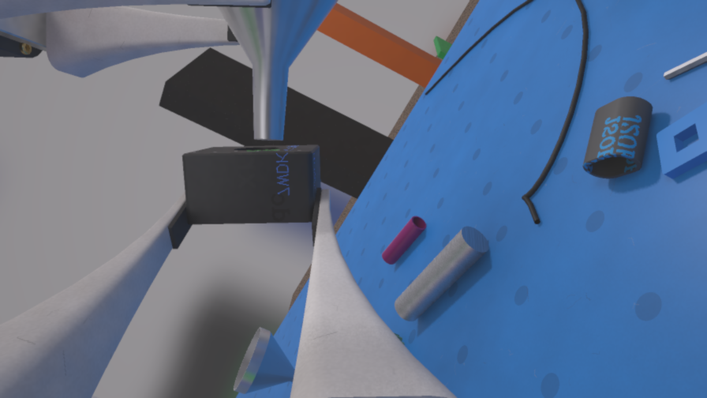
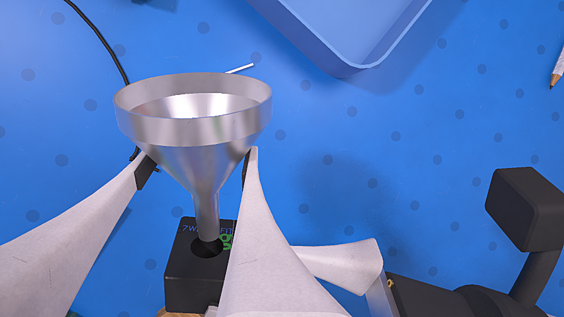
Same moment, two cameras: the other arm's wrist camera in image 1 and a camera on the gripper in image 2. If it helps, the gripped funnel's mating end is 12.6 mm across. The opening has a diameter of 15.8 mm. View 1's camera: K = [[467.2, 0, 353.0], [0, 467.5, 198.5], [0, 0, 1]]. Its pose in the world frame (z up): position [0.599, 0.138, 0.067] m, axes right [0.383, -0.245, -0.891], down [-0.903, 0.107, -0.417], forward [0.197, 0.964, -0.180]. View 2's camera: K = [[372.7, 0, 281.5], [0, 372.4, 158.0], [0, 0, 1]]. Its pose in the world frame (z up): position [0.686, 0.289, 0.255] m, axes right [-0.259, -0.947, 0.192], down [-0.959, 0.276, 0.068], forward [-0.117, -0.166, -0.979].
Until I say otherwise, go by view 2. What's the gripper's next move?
Tilt the gripped funnel's back end 5.8° right and 4.2° towards the camera, pivoting on its tip. Move the gripped funnel 4.4 mm towards the camera. Then push it straight in.
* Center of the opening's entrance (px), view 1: (256, 148)
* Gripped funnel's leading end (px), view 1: (268, 139)
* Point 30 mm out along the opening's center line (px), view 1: (251, 61)
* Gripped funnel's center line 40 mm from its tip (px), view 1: (272, 23)
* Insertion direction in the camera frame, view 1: [0.02, 0.98, 0.18]
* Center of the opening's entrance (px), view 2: (207, 246)
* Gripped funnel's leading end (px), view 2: (209, 234)
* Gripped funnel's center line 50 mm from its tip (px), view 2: (200, 141)
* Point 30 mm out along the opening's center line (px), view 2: (208, 196)
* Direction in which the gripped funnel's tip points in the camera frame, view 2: [-0.01, 0.89, 0.46]
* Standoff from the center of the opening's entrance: 3.1 mm
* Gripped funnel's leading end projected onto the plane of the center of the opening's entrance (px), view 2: (209, 239)
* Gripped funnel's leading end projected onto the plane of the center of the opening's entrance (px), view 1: (269, 148)
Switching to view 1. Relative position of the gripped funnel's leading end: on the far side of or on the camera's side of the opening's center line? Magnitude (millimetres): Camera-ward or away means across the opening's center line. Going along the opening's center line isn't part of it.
Camera's side, 1.2 mm
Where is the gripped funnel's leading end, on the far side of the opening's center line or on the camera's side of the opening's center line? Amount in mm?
Camera's side, 1.2 mm
